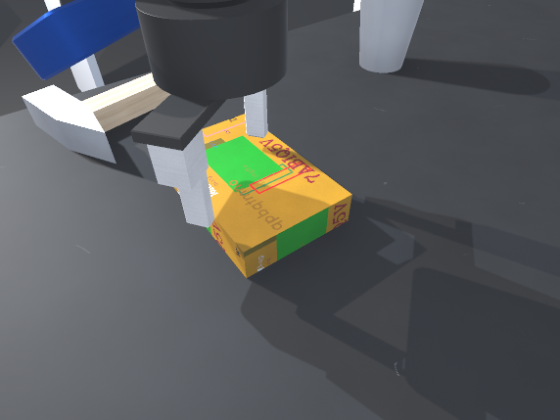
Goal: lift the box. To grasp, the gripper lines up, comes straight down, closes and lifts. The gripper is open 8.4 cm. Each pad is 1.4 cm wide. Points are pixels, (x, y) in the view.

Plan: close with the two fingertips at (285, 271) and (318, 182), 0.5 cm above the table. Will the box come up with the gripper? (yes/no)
no
